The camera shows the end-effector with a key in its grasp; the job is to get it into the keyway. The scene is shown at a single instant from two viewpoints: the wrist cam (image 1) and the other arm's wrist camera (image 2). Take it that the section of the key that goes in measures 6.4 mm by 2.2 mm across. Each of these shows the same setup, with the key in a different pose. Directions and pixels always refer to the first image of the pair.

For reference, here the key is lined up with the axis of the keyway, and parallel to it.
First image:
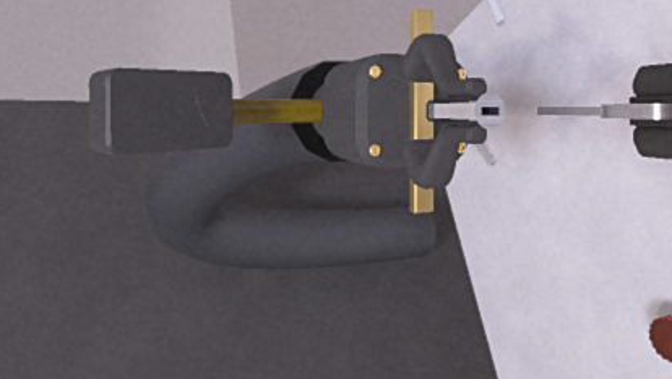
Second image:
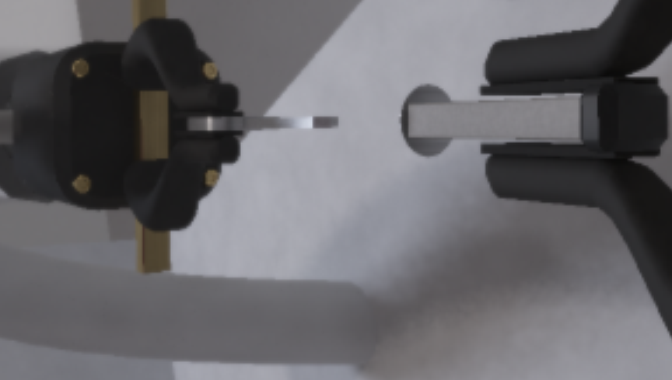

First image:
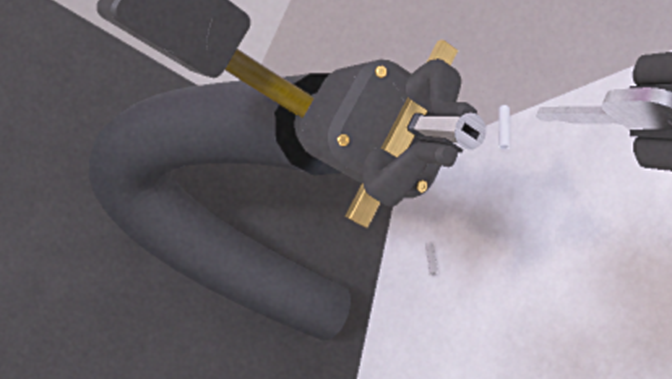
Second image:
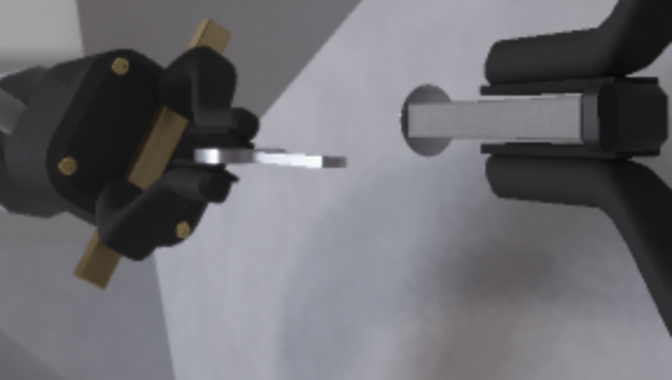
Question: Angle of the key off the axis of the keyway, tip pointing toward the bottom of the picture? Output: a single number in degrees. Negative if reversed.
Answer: 0

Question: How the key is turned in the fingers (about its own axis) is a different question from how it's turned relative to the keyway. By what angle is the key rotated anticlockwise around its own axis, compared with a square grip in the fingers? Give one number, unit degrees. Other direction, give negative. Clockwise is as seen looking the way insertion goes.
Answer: -29

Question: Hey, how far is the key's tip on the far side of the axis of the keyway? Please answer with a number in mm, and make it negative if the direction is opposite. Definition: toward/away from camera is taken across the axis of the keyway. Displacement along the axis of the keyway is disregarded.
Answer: 6.4

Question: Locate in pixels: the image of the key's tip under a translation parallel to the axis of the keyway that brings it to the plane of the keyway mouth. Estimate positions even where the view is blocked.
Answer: (487, 114)

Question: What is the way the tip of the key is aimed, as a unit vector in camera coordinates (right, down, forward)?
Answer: [-0.39, 0.02, 0.92]

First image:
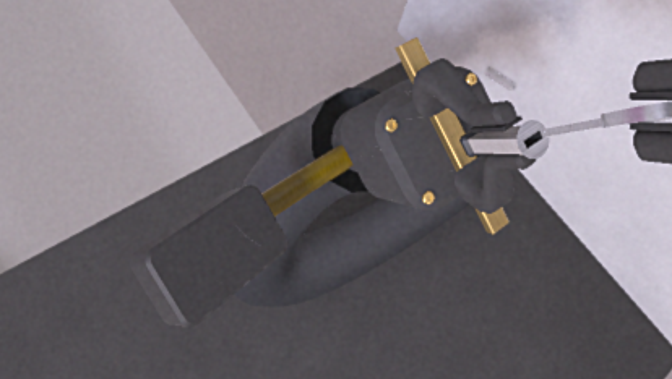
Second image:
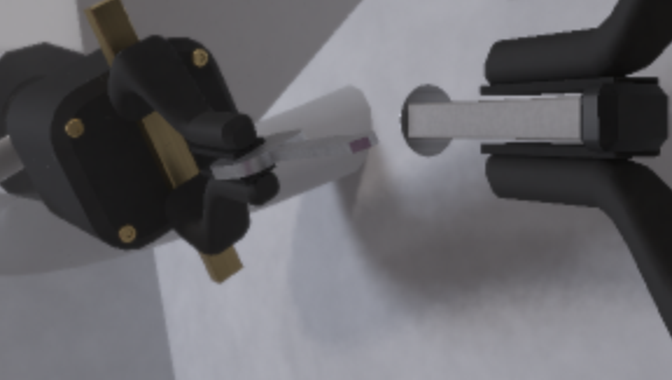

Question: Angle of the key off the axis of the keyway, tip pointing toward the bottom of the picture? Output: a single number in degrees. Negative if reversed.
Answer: 5

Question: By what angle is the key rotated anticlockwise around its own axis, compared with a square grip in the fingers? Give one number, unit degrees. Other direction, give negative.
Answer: 5

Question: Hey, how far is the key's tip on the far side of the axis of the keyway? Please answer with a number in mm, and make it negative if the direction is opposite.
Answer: -3.5

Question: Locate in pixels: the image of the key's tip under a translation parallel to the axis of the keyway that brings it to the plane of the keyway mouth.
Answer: (523, 133)

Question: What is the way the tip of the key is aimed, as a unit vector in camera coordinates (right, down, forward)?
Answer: [-0.33, 0.17, 0.93]

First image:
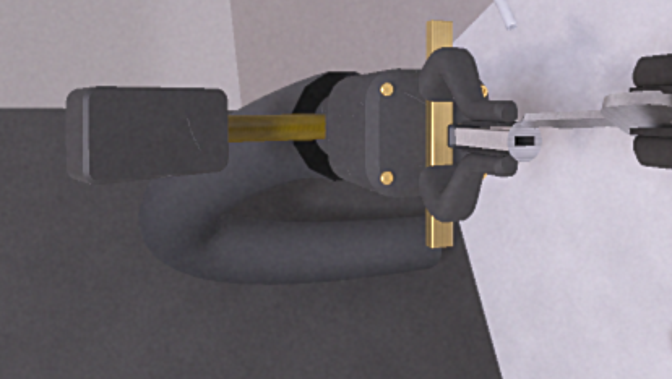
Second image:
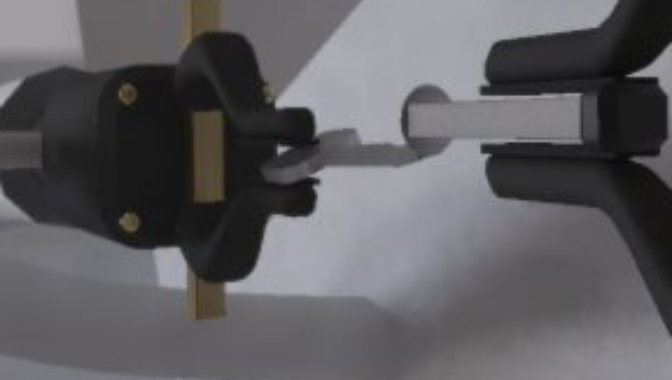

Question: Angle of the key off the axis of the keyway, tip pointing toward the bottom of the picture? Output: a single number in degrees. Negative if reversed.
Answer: 3

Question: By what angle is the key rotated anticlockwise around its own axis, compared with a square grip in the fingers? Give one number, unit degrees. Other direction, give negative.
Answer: -26

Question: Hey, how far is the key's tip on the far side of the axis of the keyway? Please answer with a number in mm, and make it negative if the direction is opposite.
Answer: -1.3

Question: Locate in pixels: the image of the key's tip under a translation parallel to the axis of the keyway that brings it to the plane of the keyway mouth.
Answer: (521, 122)

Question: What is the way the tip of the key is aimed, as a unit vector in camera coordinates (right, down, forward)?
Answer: [-0.52, 0.06, 0.85]

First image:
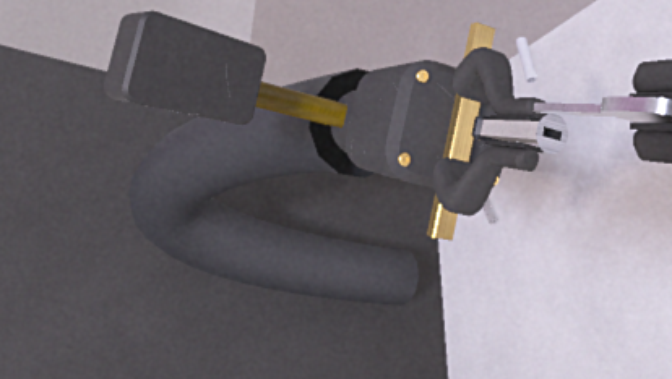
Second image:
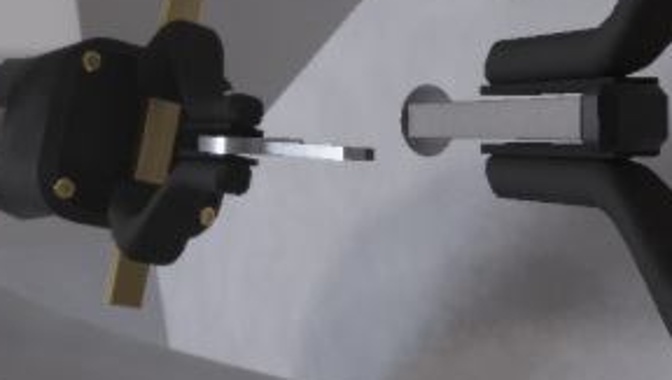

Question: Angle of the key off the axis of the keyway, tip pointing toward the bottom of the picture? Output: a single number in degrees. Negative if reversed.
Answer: -2

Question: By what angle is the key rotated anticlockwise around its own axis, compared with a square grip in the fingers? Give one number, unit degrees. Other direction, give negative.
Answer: -12

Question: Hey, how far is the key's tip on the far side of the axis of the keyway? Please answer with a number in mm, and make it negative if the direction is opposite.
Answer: -8.8

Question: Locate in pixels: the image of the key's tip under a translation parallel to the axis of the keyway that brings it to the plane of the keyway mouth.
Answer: (529, 108)

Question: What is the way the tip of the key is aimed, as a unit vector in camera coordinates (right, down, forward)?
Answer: [-0.42, -0.01, 0.91]
